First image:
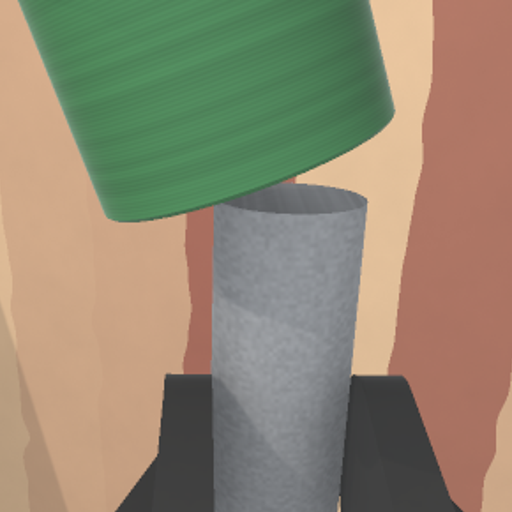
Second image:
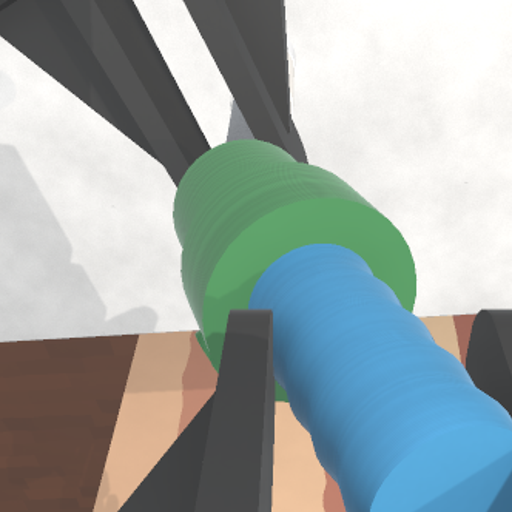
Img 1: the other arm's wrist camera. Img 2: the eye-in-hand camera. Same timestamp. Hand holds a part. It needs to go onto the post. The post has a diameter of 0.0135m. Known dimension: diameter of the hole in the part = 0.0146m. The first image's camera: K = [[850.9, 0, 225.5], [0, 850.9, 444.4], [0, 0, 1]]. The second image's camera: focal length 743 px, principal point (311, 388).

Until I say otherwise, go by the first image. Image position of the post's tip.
(290, 197)
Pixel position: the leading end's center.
(246, 163)
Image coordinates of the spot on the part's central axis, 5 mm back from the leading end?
(225, 97)
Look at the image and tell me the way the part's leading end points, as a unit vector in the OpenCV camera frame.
[0.33, 0.84, 0.44]
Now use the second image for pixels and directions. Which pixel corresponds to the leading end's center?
(244, 211)
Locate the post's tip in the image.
(247, 246)
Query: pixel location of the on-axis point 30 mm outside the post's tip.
(236, 357)
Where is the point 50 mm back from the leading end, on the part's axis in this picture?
(355, 365)
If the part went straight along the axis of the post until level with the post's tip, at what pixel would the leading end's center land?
(245, 199)
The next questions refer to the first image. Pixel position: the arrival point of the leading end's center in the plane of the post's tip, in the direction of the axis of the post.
(245, 217)
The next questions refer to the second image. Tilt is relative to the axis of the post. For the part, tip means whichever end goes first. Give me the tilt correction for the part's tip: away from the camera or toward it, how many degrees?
Toward the camera, 12°
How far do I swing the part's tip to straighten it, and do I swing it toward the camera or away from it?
12°, toward the camera
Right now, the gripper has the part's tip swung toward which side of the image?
Left
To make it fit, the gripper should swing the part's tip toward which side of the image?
Right
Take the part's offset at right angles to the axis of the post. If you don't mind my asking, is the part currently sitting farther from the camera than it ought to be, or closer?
closer
